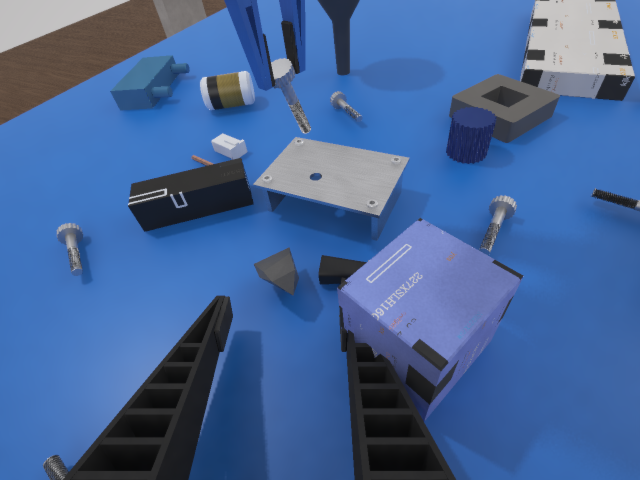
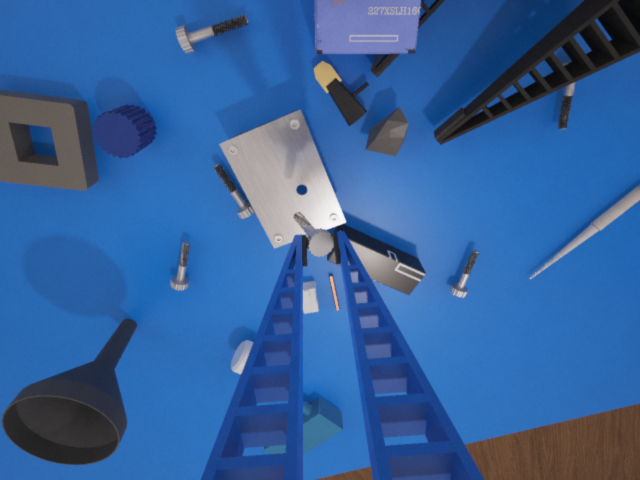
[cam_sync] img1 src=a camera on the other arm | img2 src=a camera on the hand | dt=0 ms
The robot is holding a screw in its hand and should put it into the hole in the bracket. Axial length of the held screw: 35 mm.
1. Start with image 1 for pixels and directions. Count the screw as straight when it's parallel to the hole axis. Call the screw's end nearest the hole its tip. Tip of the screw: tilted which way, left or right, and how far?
13° to the right
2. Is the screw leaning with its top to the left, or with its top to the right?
Top to the left
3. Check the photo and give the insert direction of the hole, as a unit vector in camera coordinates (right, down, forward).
[0.10, 0.68, 0.73]
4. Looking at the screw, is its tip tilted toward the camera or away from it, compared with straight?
away
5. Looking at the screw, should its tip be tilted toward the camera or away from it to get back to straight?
toward
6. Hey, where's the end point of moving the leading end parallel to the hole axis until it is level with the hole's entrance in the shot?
(312, 170)
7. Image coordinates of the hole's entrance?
(315, 176)
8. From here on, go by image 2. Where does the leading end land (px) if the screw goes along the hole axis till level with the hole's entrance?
(298, 198)
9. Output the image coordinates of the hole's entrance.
(301, 189)
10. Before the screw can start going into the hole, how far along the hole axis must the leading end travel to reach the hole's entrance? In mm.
24.0 mm
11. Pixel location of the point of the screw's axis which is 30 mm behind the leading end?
(317, 240)
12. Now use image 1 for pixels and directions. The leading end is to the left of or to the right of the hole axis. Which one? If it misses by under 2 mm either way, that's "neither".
neither
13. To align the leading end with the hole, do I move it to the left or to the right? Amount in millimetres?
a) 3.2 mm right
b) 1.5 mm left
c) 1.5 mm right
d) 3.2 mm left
c
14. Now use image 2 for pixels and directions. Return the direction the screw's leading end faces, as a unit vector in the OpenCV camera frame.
[-0.35, -0.41, 0.84]
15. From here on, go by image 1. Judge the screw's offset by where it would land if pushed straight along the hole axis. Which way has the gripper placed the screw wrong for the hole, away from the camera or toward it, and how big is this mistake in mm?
Away from the camera, 5.3 mm.
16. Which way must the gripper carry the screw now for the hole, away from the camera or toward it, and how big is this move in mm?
Toward the camera, 5.3 mm.
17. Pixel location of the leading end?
(306, 129)
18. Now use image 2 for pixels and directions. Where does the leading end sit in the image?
(297, 216)
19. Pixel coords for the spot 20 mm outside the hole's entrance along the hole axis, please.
(301, 203)
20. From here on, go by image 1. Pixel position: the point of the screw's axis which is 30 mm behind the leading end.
(282, 78)
